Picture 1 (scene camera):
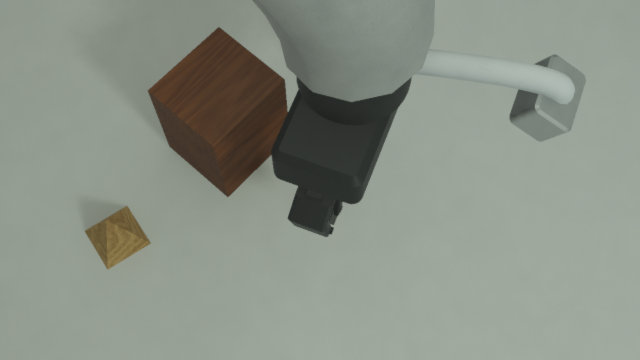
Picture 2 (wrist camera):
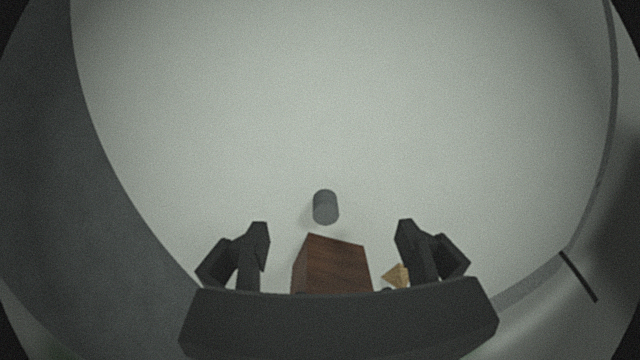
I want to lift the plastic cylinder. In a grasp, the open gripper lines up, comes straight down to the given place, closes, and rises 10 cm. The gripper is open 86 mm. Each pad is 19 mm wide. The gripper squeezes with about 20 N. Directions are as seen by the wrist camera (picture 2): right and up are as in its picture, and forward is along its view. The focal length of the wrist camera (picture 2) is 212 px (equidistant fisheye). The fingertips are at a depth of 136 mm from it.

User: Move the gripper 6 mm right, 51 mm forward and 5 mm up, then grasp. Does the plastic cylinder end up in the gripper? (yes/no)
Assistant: yes
